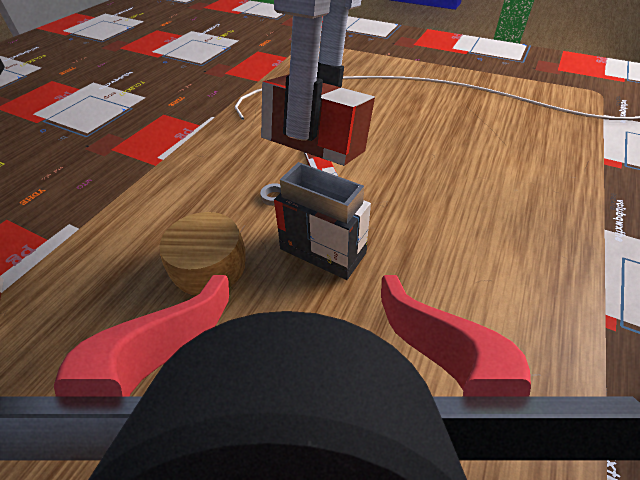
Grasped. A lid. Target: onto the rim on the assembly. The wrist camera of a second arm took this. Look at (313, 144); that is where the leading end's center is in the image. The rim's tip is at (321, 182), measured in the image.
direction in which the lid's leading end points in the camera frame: [-0.11, 0.81, 0.58]
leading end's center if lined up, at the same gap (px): (320, 142)
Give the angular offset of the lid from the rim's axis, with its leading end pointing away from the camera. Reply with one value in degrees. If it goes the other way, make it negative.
-11.6
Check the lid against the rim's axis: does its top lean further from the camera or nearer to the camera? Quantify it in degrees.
further, 11.6°
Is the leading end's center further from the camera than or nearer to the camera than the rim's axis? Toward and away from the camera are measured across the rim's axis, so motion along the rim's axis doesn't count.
nearer
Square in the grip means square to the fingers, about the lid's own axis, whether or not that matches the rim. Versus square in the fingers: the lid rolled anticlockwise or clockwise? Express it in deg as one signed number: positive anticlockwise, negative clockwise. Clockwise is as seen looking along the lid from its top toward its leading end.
-11.3
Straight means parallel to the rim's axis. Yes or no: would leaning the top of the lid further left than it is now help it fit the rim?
yes
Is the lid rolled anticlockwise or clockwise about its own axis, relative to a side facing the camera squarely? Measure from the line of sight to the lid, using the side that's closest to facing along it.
clockwise
